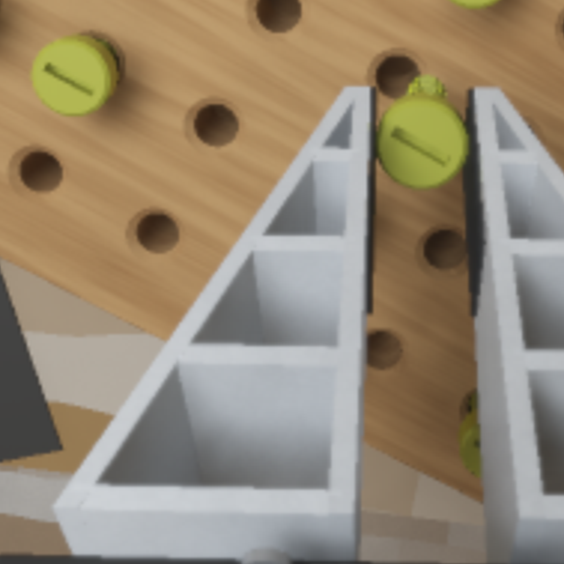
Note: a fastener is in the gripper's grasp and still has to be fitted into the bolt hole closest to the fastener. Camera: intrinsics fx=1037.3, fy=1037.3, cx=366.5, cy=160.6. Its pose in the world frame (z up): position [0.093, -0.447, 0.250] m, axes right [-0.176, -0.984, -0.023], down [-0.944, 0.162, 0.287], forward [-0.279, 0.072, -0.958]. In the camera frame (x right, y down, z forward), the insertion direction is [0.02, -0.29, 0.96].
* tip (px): (426, 94)
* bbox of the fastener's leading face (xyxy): [408, 75, 445, 112]
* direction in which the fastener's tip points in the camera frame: [0.08, -0.27, 0.96]
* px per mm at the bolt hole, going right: 4.8

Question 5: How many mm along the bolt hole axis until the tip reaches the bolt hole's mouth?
Unclear when looking along the axis: probably 0 to 12 mm. A look from the side would settle it.
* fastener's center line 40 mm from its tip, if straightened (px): (434, 148)
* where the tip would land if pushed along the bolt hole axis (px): (425, 86)
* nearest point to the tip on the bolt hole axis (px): (398, 86)

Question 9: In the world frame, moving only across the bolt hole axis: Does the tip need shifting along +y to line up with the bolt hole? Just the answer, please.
yes

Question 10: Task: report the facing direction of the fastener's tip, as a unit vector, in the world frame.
[-0.03, -0.05, -1.00]

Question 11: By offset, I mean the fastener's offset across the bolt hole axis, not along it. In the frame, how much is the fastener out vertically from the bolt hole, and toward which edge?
2 mm, toward the bottom edge

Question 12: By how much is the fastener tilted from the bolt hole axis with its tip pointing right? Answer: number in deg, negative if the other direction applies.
3

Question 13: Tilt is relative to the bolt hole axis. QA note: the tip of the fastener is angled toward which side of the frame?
Right

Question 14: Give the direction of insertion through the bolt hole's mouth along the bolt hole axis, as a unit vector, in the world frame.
[0.00, 0.00, -1.00]

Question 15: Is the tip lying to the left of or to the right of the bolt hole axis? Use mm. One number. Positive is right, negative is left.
6

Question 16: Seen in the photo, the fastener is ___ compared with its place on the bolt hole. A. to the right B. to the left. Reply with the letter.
A
